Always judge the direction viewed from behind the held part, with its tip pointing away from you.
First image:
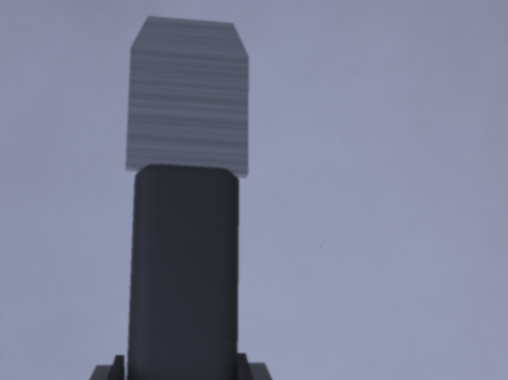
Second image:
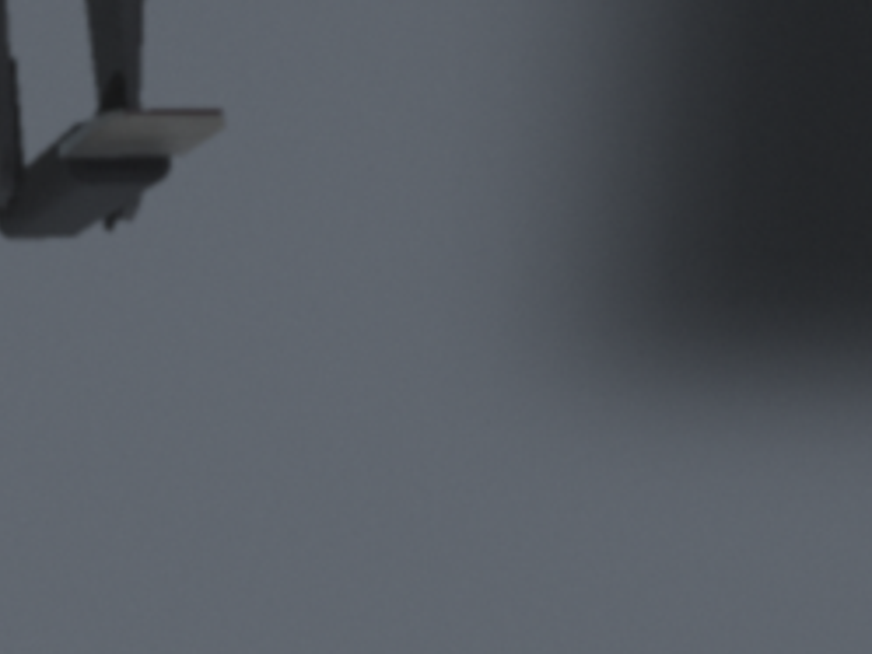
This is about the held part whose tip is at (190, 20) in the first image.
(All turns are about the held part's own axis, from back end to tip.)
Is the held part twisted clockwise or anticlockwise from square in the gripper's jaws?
Clockwise
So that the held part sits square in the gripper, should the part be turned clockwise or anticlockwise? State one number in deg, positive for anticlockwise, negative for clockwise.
7.1
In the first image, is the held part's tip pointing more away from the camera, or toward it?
Away
